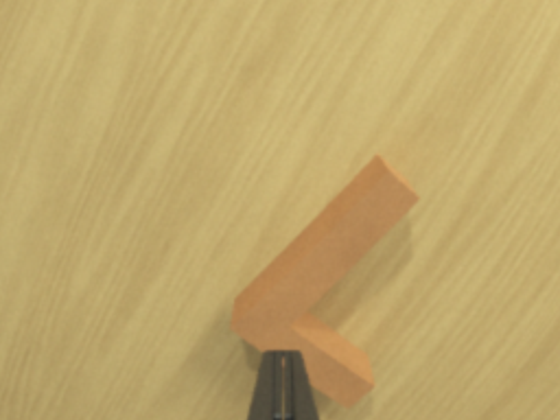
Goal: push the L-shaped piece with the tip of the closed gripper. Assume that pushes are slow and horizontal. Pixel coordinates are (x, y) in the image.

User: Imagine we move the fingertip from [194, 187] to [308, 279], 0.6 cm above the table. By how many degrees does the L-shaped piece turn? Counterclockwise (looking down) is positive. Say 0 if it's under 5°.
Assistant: 0
